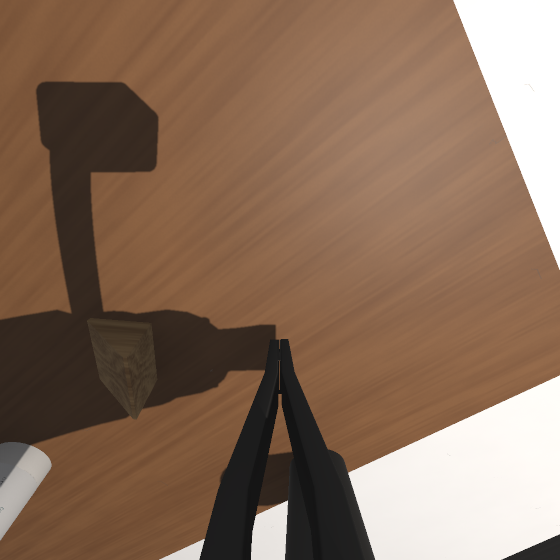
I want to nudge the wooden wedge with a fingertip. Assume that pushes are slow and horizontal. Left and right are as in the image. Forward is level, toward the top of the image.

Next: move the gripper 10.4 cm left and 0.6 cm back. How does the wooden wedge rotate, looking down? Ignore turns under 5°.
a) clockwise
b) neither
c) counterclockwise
c

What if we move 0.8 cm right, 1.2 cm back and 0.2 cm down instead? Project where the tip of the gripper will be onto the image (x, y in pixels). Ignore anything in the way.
(293, 368)

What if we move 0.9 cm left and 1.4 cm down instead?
(263, 339)

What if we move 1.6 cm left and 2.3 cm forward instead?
(248, 321)

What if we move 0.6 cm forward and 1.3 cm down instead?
(279, 333)
